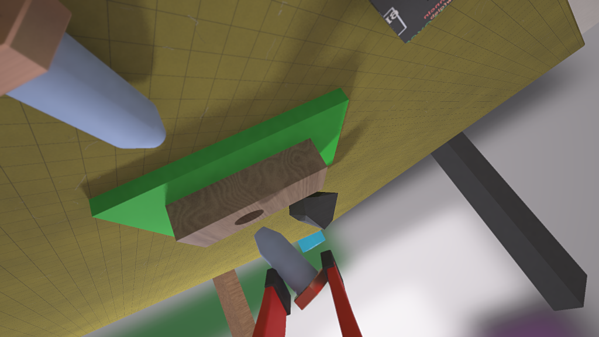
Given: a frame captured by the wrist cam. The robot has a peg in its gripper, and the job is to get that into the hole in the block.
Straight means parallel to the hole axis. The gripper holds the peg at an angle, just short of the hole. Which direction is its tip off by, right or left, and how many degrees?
Left, 19 degrees
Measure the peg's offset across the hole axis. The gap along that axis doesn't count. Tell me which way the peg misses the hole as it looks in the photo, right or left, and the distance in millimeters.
Right, 2.1 millimeters
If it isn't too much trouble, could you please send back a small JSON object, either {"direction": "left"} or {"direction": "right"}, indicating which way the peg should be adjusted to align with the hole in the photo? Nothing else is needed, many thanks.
{"direction": "left"}
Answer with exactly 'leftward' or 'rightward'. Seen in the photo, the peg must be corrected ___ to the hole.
leftward
